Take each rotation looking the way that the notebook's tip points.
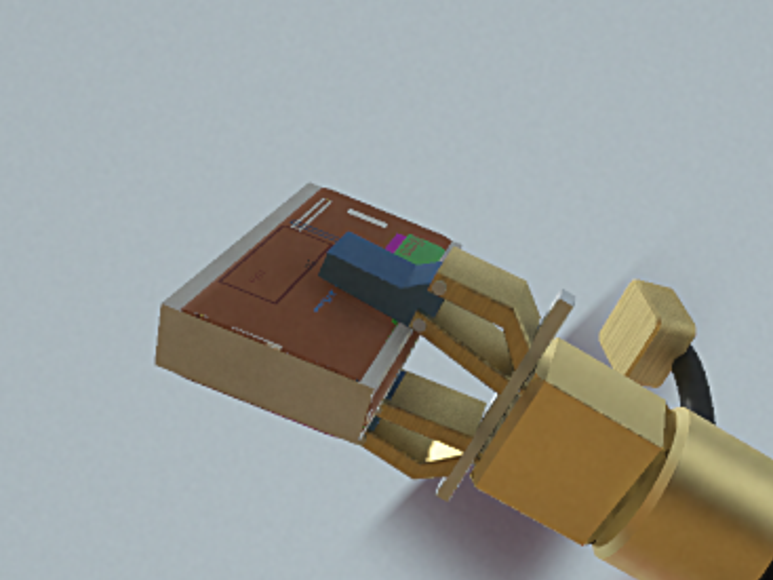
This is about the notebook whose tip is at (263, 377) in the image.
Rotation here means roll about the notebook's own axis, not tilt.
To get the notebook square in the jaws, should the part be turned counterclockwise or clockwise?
counterclockwise
